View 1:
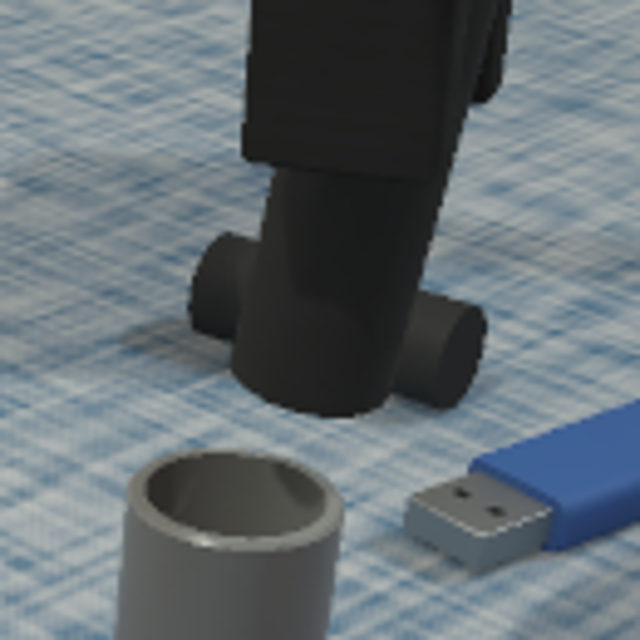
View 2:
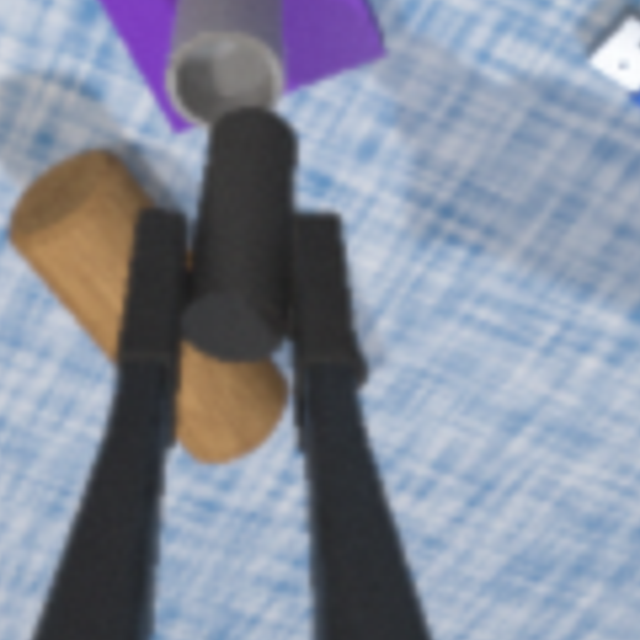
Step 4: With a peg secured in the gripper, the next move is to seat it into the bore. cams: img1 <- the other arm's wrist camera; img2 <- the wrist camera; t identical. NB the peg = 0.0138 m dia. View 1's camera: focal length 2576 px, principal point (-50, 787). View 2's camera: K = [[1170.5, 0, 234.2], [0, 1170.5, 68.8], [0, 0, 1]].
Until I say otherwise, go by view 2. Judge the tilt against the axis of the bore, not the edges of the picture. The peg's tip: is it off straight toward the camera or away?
Toward, by 7°.
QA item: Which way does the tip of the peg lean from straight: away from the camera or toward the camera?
The tip leans 7° toward the camera.
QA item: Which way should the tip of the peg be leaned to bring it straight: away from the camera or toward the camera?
The tip should be leaned 7° away from the camera.
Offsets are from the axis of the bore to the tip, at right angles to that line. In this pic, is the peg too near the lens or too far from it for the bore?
Too far
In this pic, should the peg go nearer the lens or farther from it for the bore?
Nearer
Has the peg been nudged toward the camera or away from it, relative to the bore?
Away from it
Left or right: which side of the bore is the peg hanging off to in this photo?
right
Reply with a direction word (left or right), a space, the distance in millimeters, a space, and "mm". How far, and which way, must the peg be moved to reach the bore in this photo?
left 5 mm
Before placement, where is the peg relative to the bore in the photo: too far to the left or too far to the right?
It's too far to the right.
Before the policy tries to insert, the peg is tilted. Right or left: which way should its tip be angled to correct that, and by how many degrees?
Left, 3 degrees
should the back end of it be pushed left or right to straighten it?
right
